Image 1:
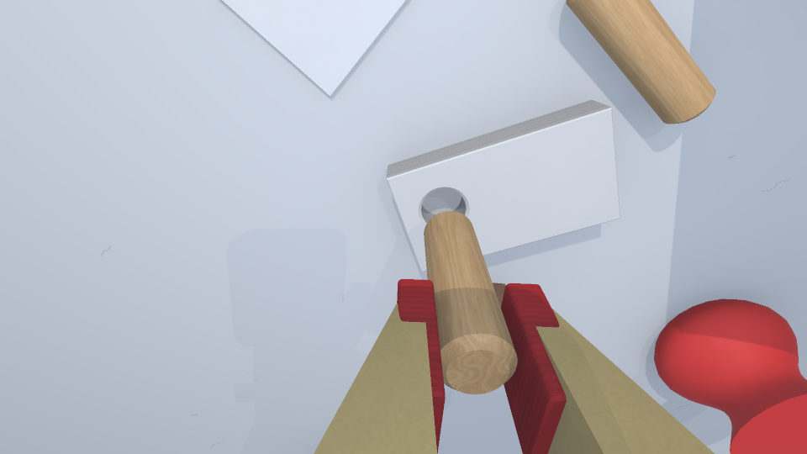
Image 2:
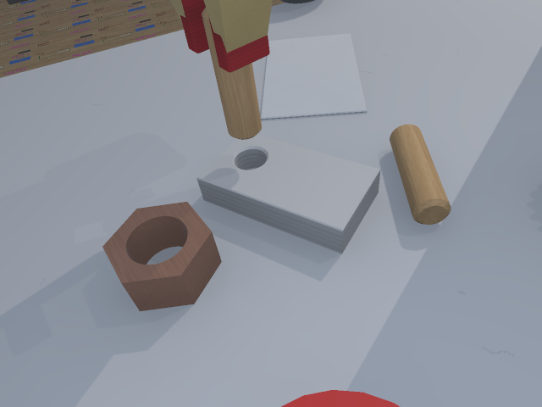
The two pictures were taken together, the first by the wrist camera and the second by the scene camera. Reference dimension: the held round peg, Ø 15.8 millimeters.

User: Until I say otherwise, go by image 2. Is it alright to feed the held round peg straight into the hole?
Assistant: Yes. It's lined up and straight, so guide it straight in.
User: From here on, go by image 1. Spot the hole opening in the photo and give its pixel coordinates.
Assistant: [443, 210]
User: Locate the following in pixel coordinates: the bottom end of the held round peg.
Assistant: [448, 230]
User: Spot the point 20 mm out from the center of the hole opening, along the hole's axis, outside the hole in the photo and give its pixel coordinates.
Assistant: [449, 238]
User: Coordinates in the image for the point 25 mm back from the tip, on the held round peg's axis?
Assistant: [457, 275]
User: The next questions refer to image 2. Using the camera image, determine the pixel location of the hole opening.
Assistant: [250, 157]
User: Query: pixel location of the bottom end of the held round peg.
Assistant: [245, 131]
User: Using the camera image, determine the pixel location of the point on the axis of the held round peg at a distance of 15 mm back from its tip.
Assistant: [240, 103]
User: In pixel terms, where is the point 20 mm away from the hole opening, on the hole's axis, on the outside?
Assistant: [243, 123]
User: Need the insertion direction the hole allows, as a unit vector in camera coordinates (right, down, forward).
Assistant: [0.11, 0.70, 0.71]
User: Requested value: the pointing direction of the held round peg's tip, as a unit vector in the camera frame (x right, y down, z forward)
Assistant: [0.11, 0.70, 0.71]
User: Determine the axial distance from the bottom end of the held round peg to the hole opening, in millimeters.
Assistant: 15.3 mm
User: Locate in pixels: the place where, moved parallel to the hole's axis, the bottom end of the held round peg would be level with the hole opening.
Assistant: [250, 157]
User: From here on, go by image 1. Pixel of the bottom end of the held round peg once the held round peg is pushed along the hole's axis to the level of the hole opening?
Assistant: [443, 210]
